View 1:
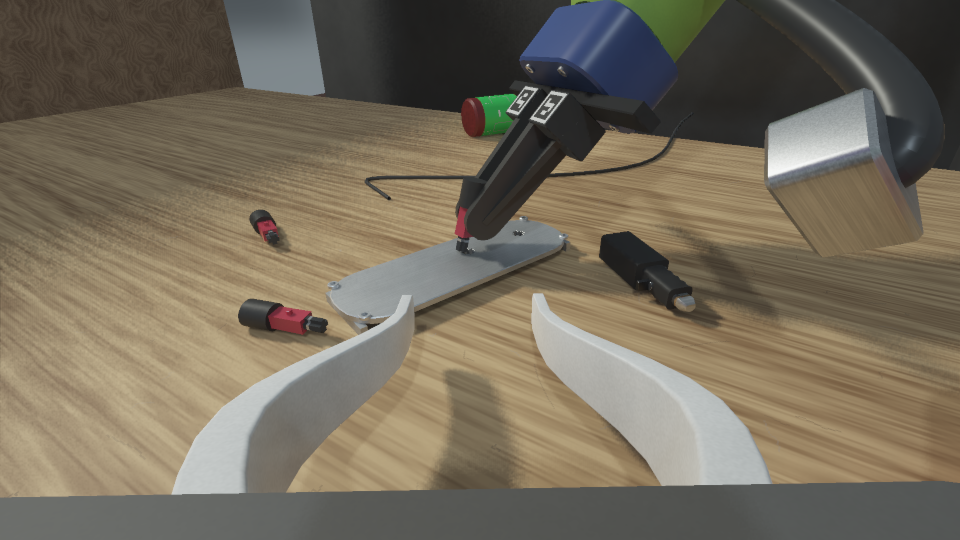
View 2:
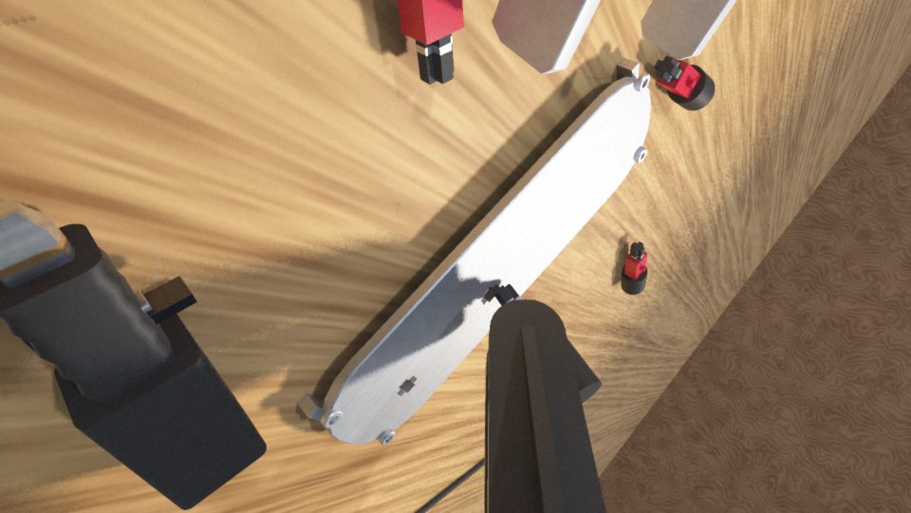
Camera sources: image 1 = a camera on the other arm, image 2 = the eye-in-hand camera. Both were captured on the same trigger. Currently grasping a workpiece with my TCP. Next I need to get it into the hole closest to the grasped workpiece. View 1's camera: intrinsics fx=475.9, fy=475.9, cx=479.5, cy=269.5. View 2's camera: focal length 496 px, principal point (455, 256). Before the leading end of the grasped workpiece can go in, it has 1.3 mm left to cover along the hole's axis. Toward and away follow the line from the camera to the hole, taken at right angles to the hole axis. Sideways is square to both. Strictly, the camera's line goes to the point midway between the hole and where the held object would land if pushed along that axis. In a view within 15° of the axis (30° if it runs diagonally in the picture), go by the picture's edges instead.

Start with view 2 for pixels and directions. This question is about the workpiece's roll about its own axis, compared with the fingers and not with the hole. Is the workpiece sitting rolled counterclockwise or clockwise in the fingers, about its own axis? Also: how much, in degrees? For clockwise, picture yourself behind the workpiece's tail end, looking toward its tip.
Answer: Counterclockwise, 28°
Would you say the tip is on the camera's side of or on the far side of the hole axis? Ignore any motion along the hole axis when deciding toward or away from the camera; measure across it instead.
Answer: Far side
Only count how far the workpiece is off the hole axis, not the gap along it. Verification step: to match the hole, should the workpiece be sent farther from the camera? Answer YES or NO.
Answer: NO
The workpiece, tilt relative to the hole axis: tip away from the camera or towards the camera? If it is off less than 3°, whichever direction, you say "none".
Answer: Away
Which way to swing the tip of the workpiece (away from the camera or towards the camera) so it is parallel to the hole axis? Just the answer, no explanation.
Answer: Towards
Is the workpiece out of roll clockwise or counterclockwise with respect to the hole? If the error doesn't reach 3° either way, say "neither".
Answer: Counterclockwise
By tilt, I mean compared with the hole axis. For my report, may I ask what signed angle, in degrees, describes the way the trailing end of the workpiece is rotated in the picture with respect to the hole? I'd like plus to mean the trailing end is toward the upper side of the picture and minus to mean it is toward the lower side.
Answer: -14°
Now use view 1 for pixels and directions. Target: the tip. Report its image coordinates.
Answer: (461, 250)
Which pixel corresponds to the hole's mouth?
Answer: (468, 251)
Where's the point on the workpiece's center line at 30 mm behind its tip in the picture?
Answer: (473, 191)
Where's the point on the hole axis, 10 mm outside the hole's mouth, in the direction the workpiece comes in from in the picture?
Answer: (468, 233)
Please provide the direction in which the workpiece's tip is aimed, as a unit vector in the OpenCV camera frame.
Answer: [-0.20, 0.91, 0.35]
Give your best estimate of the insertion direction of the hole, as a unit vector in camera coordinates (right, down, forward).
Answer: [0.01, 0.87, 0.49]
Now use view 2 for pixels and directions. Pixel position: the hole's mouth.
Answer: (490, 294)
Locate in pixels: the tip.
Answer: (502, 290)
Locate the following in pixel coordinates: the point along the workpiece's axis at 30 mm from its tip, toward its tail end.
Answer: (567, 378)
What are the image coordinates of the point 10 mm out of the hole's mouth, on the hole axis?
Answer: (516, 315)
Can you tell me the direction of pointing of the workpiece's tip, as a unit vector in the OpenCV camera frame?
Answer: [-0.47, -0.68, 0.56]
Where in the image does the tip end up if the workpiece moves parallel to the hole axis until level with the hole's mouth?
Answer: (499, 287)
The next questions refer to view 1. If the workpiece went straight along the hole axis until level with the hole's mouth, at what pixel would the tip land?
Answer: (461, 252)
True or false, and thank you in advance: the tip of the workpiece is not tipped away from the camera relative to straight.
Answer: True
